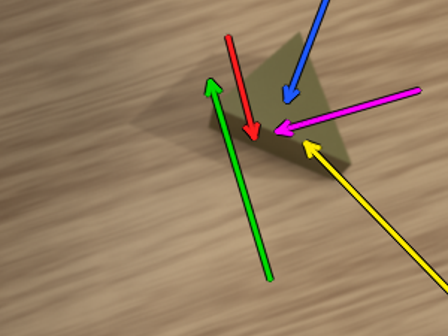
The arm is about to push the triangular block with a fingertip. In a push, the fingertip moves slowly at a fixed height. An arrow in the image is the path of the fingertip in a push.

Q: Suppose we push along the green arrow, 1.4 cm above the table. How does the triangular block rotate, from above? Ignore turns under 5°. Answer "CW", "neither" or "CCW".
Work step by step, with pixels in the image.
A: The push goes from [270, 279] to [210, 81].
In the image, it goes mostly up.
The center of mass is at [281, 110].
The push's line passes left of the center of mass.
Pushing up, left of the center of mass, turns it clockwise.
Answer: CW
